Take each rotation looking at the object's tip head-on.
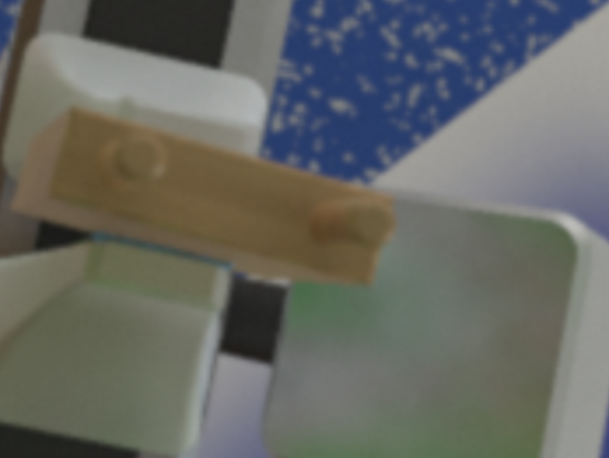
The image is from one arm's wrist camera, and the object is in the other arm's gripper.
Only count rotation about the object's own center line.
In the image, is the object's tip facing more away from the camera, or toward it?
Toward
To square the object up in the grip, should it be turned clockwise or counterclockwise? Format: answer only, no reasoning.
Counterclockwise
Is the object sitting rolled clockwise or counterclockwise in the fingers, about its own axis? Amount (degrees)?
Clockwise, 3°
